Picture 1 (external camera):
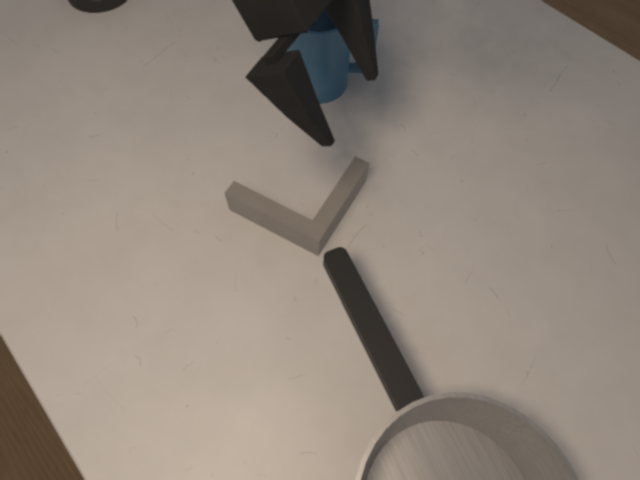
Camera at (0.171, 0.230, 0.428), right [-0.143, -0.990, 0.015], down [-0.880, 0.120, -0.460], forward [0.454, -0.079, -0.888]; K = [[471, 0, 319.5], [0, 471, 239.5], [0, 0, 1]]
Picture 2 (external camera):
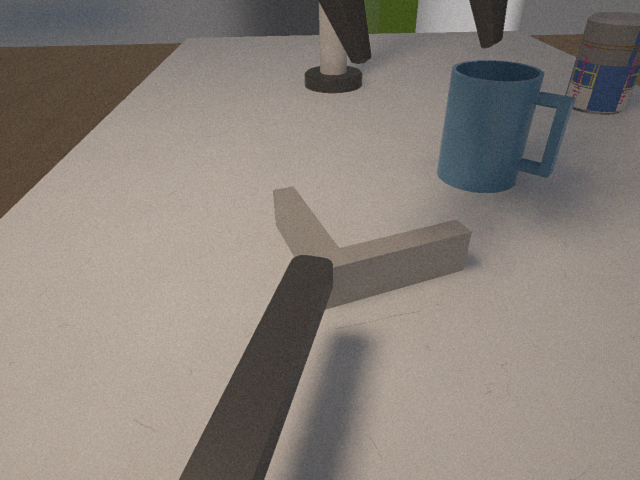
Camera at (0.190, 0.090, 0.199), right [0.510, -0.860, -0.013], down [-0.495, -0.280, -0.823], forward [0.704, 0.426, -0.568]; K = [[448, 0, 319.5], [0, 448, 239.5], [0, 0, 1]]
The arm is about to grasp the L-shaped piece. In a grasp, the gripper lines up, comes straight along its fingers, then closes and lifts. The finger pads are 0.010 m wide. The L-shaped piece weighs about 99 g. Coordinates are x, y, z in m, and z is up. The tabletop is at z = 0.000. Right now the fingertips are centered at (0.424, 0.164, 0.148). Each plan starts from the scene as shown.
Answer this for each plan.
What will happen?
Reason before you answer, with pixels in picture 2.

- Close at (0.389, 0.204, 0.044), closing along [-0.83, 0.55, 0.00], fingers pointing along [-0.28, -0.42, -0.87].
Open fingertips: (275, 251) and (378, 222)
Their height above the table: 0.044 m
Way in: clear.
Between the pads: nothing. They close 0.010 m short of it.
Answer: The fingers miss it, and close on air.

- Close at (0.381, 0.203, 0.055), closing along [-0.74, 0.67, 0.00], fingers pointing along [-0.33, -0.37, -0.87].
Open fingertips: (264, 238) and (378, 217)
Their height above the table: 0.055 m
Way in: clear.
Between the pads: nothing. They close 0.023 m short of it.
Answer: The fingers miss it, and close on air.

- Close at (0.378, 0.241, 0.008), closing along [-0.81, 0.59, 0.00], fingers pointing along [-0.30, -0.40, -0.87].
Open fingertips: (222, 286) and (321, 259)
Their height above the table: 0.008 m
Way in: a finger hits the L-shaped piece at (315, 217).
Answer: A finger hits the L-shaped piece on the way in.
